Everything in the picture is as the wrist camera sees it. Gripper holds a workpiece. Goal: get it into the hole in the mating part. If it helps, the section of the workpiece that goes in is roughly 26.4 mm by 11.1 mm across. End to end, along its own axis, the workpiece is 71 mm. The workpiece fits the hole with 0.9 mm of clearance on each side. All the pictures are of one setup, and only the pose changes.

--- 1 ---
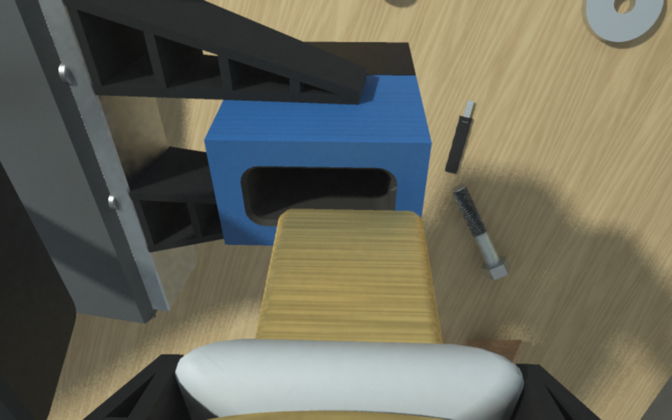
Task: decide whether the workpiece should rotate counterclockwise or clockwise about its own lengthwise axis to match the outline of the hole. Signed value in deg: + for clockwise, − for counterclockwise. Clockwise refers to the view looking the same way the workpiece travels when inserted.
0.0
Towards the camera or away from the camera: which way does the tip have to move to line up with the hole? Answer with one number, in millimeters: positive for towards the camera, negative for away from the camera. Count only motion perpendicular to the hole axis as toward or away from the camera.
+2.2
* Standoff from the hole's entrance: 6.7 mm

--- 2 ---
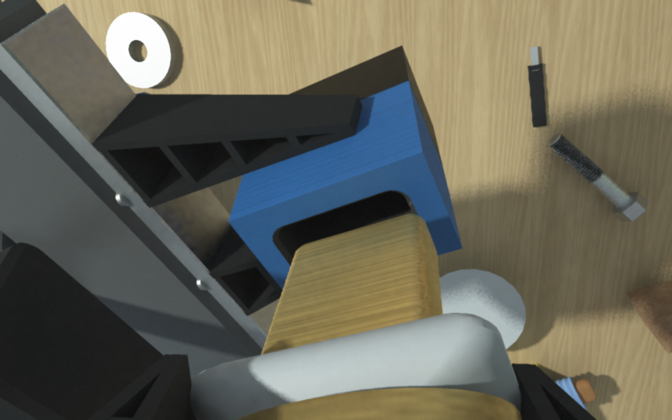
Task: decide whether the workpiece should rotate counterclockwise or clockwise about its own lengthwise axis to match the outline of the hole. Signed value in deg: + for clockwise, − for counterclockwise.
-1.1
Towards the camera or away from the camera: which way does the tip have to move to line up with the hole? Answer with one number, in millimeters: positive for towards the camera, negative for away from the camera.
-1.2
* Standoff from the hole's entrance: 5.9 mm

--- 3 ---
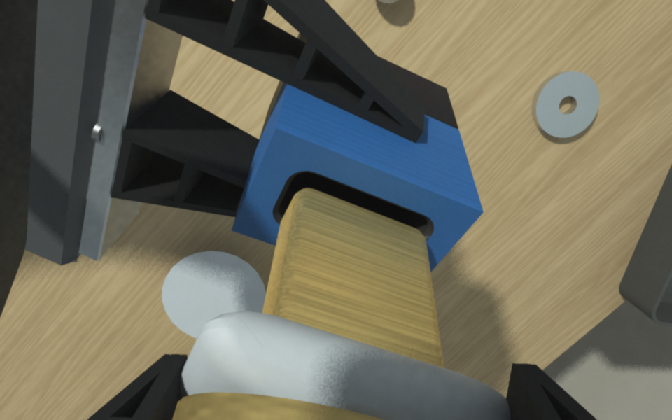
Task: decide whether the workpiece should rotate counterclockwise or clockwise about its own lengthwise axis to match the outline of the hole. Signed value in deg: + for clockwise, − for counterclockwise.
0.0
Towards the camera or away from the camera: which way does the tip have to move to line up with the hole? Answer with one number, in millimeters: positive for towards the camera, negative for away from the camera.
-0.3
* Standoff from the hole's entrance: 2.3 mm

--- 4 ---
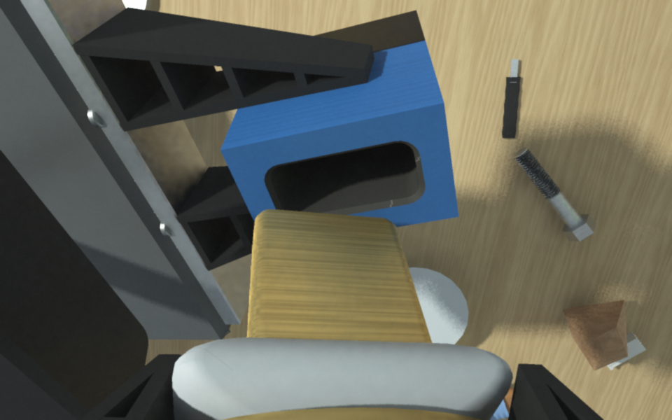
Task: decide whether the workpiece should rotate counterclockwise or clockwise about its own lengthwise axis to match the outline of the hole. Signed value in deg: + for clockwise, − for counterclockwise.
-24.4
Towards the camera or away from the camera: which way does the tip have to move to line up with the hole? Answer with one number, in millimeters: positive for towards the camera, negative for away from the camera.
+6.5
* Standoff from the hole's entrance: 7.7 mm

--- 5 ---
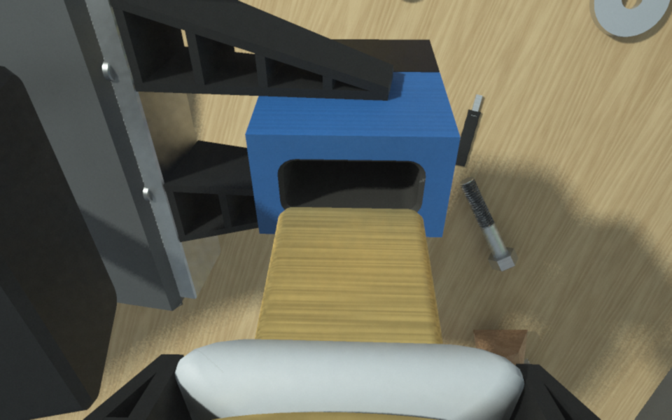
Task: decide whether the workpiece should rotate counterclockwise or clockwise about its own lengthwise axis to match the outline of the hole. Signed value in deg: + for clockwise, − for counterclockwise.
0.0
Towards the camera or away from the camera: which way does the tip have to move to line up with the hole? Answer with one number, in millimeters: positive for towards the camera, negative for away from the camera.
0.0
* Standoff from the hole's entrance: 12.4 mm

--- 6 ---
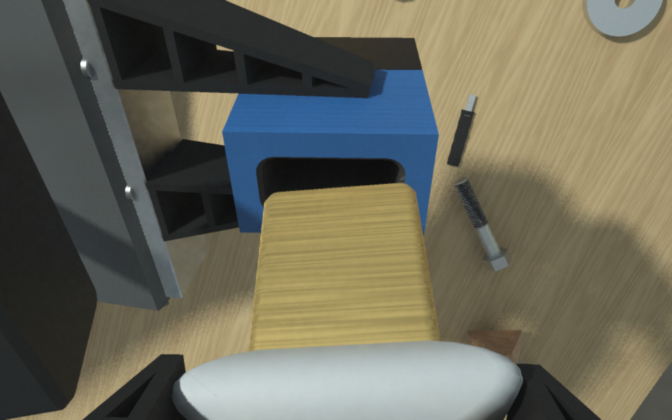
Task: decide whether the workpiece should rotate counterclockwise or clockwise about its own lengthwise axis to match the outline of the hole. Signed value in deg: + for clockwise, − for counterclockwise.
+4.9
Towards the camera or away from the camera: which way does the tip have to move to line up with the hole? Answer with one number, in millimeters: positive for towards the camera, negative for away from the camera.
-5.1
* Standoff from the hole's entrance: 12.5 mm

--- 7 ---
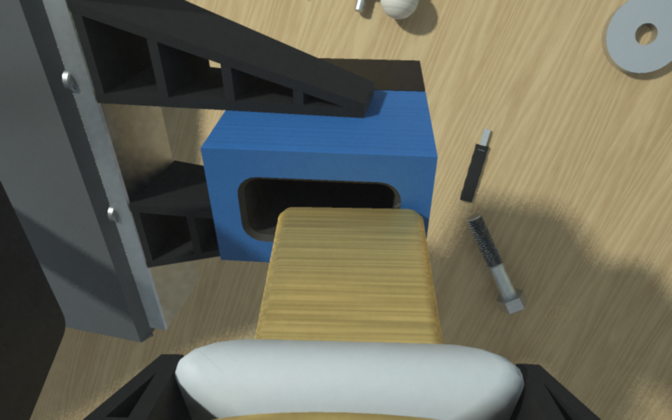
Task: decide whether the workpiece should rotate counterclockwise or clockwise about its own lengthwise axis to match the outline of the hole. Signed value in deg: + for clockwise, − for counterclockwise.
0.0
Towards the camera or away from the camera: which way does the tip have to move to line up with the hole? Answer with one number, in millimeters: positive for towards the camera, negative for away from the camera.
+1.9
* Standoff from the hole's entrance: 1.1 mm

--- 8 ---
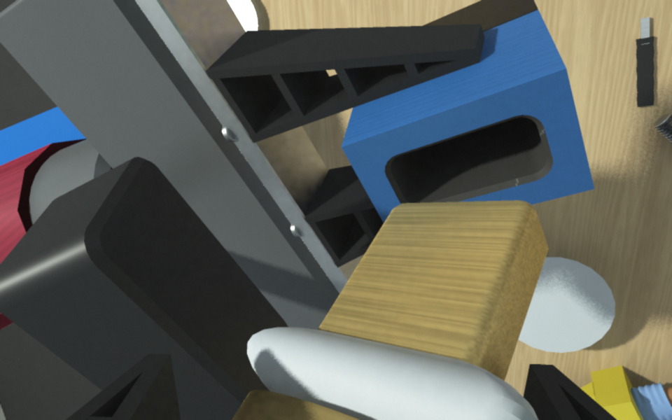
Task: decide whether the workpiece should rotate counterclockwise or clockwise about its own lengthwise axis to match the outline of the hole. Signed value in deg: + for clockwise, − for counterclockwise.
+0.7
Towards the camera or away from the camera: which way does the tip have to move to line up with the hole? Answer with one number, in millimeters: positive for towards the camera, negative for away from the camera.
+2.2
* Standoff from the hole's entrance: 14.1 mm
